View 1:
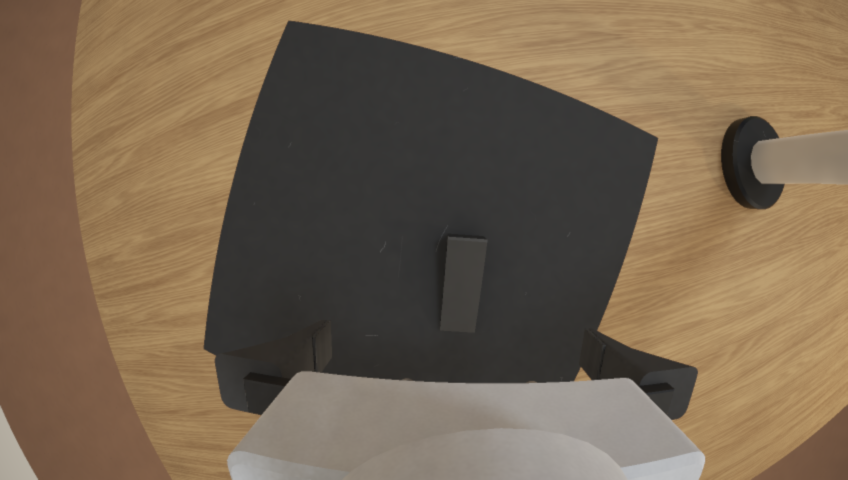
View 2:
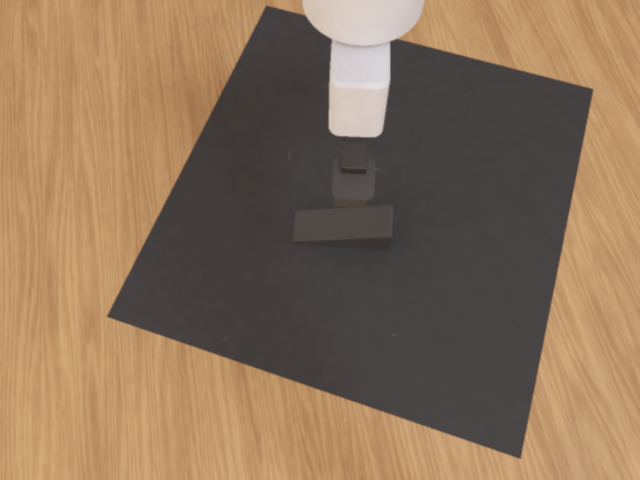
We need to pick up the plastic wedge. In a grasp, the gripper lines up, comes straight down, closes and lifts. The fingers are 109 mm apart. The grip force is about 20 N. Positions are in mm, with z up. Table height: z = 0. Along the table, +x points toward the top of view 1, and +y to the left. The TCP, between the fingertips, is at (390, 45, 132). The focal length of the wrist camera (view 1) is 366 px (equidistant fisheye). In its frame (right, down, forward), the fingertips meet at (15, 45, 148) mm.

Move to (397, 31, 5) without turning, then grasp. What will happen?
It's held firmly, and lifts cleanly.
